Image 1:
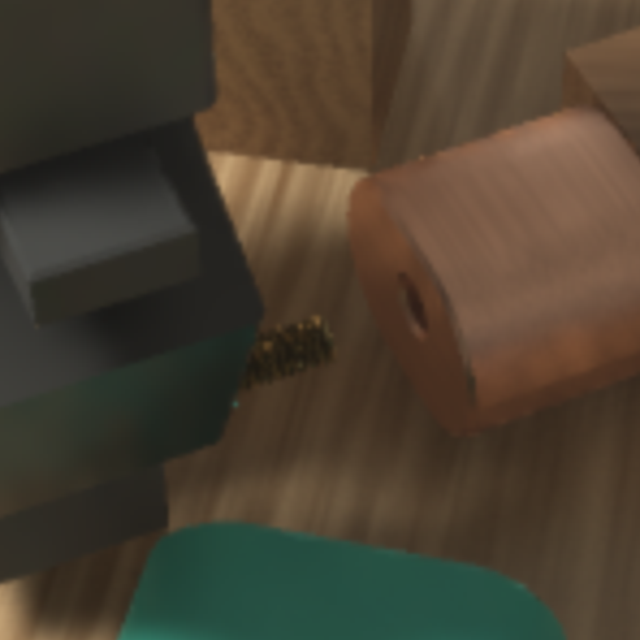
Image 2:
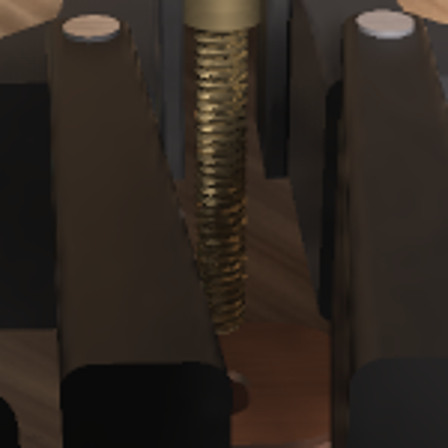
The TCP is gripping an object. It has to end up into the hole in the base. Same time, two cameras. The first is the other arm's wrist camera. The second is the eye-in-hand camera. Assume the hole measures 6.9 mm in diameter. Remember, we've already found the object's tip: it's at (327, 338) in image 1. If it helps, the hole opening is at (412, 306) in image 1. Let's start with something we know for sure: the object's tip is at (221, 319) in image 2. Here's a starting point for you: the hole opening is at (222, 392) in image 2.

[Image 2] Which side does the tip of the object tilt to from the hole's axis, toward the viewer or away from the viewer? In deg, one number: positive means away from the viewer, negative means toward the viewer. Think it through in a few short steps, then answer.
If it were straight, the object would be seen about 53° from end-on
It's seen about 53° from end-on
Its tail end leans 53 - 53 = 0°
Final answer: 0
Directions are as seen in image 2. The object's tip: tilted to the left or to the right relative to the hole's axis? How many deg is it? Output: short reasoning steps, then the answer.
Tip at (221, 319)
30 mm back along its center line: (221, 97)
If it were straight, that would be at (214, 97)
The difference has a component of 6.3 px to the right
At about 8.9 px/mm, that's 6.3 / 8.9 = 0.7 mm
Its tail end leans asin(0.7 / 30) = 1° that way, so its tip points to the left
Final answer: 1° left
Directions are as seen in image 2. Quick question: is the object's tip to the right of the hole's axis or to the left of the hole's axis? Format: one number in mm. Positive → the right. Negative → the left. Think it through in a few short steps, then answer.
Tip at (221, 319), hole at (222, 392)
Gap along the axis ≈ 10.6 mm
Pushed straight in, it lands at (223, 389)
Its miss has a component of 1.1 px to the right
Scale that way ≈ 7.99 px/mm
Offset = 1.1 / 7.99 = 0.1 mm
Final answer: 0.1
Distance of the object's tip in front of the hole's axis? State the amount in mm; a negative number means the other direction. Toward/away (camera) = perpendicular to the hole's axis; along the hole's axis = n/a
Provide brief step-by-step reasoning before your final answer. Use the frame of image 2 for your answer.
Image 2: tip at (221, 319), hole at (222, 392)
Image 1: tip at (327, 338), hole at (412, 306)
Let g be the gap along the axis, d the offset away from image 2's camera, and s the offset to the right in image 2
s ≈ 0.1 mm
In image 2 it looks 8.4 mm out along the axis: 0.76 g + 0.65 d = 8.4
In image 1 it looks 0.2 mm across the axis (down is positive): 0.61 d - 0.79 s = 0.2
Solving: g = 10.7 mm, d = 0.5 mm
Final answer: -0.5
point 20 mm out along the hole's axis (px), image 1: (250, 363)
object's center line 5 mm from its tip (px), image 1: (286, 351)
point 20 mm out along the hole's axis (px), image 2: (218, 256)
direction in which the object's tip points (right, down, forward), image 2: [0.01, 0.94, 0.35]
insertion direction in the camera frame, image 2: [0.03, 0.94, 0.35]
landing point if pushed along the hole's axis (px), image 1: (412, 308)
